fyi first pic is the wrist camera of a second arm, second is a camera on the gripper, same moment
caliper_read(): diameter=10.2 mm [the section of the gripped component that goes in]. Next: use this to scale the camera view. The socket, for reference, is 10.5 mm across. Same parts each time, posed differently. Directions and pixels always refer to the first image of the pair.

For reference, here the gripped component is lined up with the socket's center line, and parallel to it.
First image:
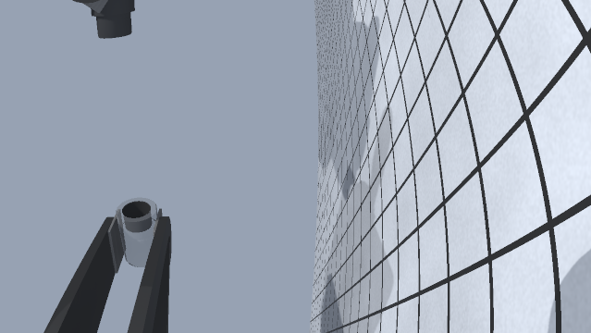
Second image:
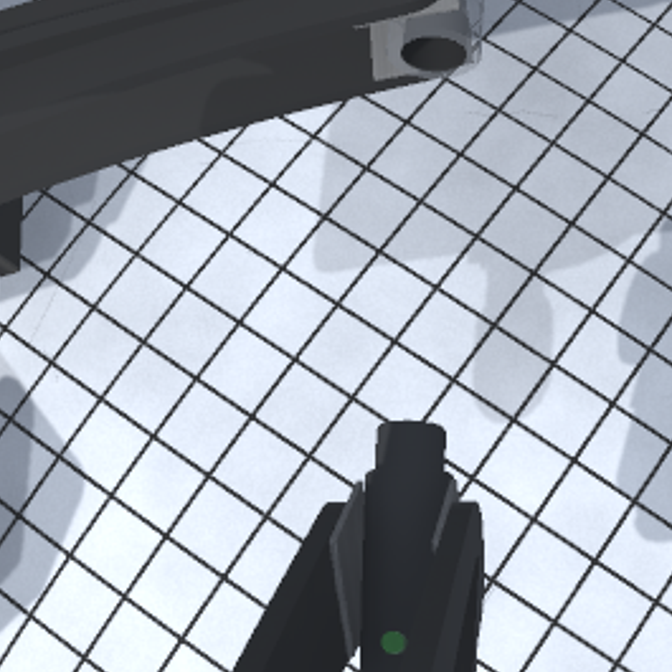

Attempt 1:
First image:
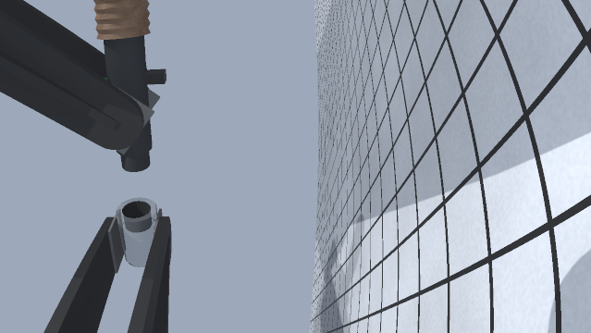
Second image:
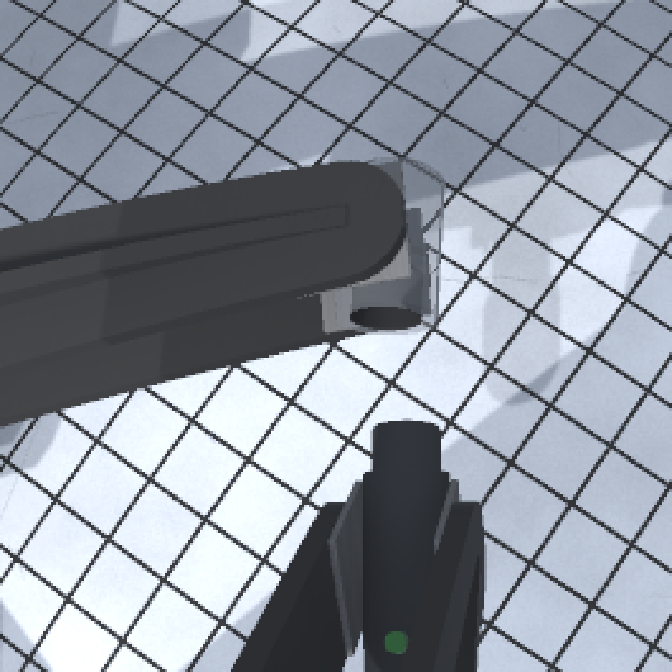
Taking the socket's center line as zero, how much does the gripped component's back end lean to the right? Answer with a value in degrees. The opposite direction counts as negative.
0.5
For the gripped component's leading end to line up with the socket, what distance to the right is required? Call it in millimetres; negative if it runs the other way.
-2
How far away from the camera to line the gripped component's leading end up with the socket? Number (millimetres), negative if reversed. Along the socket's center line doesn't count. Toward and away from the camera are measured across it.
-3

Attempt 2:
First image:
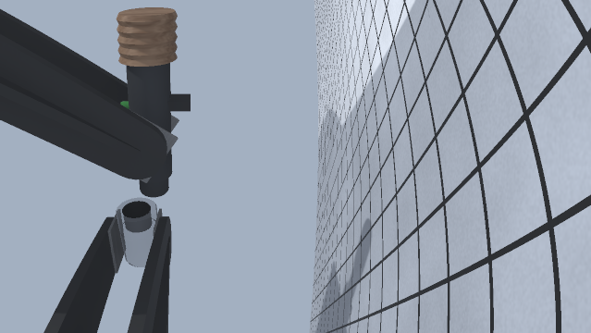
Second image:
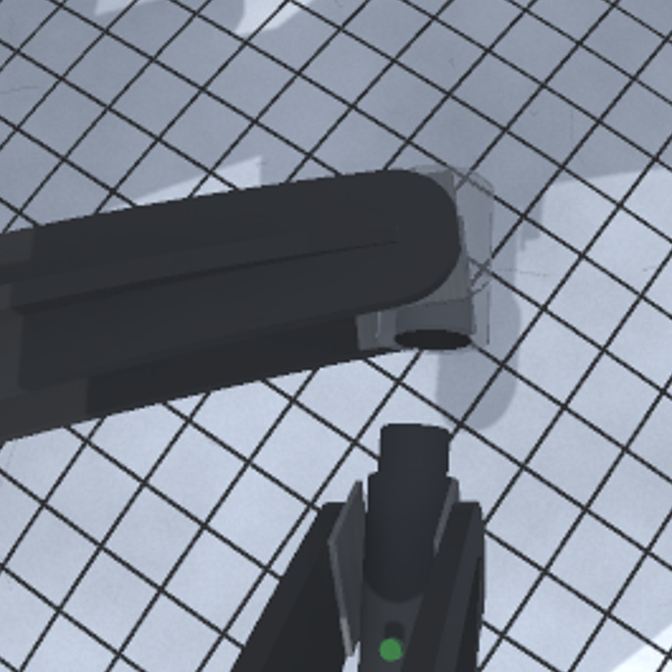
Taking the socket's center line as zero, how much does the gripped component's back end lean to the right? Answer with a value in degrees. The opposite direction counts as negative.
1.8
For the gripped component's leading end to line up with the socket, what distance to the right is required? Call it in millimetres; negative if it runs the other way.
-8
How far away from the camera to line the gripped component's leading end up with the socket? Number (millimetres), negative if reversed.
5

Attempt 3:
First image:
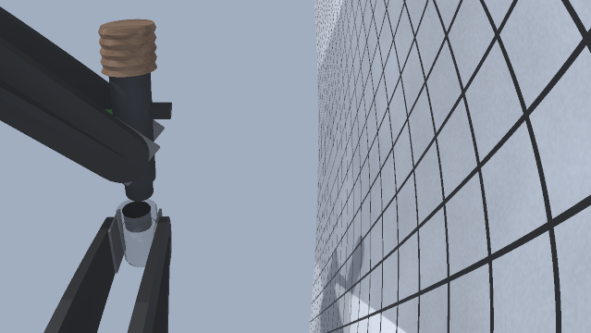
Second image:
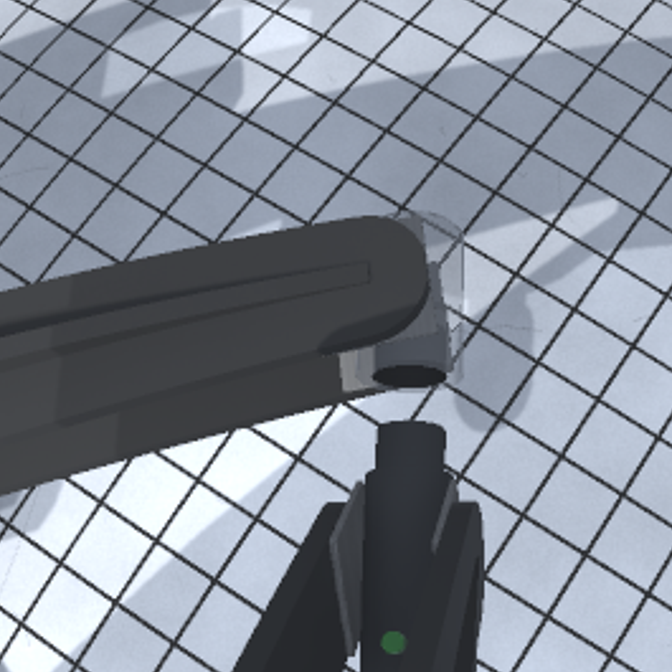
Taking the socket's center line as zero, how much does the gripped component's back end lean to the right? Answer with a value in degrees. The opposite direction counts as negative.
1.5
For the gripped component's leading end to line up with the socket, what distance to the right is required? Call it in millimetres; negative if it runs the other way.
-2

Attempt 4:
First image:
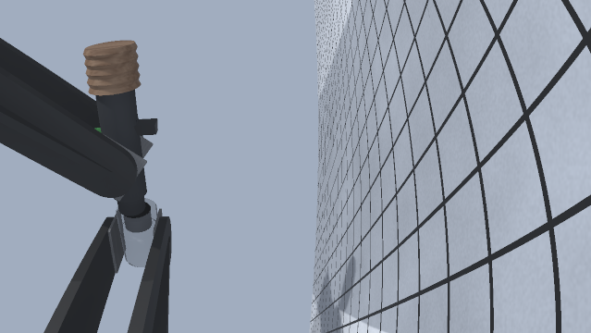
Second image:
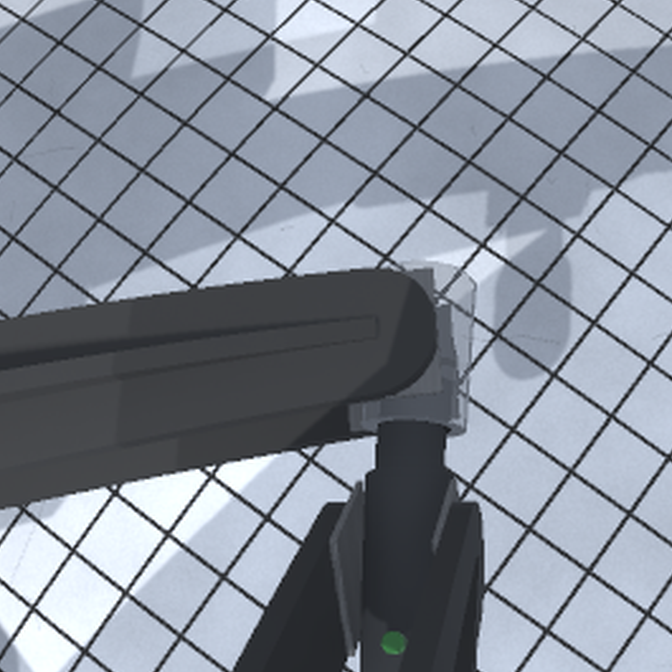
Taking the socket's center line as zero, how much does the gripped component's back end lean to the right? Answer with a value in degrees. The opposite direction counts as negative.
-0.4
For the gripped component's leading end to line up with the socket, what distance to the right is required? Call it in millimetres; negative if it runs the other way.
1
